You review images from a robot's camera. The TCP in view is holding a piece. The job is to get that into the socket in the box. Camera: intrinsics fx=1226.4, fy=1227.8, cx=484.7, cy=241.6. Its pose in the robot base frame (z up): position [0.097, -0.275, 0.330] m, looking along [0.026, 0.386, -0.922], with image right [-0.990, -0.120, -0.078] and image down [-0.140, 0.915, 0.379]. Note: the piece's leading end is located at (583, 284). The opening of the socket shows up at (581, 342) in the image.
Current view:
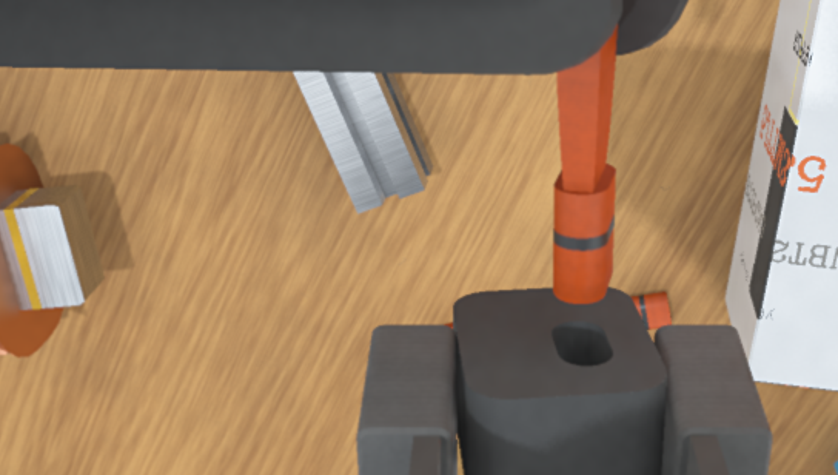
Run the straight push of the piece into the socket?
No. Turn the piece 20 degrees counterclockwise, as seen from its rear end. Then guide it straight in.

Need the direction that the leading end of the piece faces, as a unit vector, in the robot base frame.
[-0.13, 0.99, -0.02]

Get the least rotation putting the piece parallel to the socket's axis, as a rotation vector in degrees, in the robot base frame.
[0, 0, 0]

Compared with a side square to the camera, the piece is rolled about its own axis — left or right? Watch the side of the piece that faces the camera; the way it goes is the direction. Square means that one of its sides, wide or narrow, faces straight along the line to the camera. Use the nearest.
Left

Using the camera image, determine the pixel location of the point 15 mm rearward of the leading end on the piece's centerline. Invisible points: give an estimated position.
(585, 161)

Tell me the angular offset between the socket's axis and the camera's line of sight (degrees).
62 degrees

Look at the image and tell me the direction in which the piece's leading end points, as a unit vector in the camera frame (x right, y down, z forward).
[0.01, 0.92, 0.40]

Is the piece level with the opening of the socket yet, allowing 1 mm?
No

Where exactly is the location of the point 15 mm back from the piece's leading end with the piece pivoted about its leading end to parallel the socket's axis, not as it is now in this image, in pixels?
(586, 161)

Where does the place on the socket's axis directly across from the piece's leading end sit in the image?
(583, 284)

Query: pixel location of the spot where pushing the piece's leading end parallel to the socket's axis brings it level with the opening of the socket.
(581, 343)
